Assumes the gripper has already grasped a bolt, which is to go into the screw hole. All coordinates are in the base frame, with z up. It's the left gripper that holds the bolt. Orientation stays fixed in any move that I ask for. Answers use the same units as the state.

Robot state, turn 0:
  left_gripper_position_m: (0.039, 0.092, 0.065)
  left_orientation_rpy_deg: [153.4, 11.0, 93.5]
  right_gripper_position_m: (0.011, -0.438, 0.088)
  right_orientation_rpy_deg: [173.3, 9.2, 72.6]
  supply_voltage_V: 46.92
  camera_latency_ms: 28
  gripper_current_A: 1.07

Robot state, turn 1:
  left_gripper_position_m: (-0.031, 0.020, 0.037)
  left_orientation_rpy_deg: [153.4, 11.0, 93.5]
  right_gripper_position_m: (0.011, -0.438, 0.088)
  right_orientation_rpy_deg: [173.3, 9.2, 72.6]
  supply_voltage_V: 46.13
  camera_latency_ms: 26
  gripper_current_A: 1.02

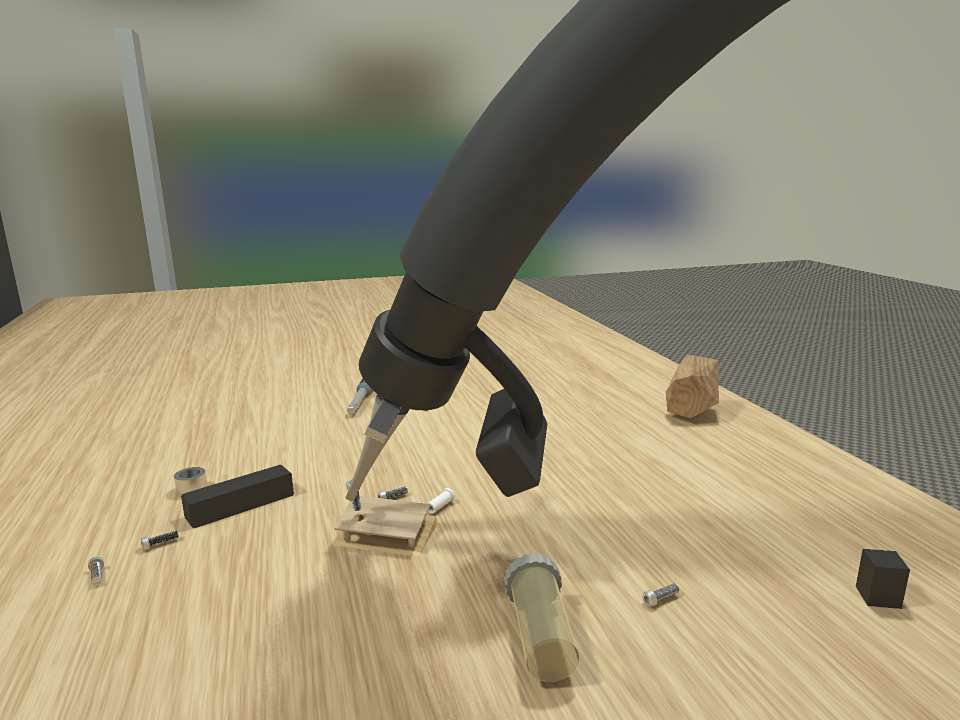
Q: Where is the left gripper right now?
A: (-0.031, 0.020, 0.037)
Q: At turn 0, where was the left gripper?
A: (0.039, 0.092, 0.065)
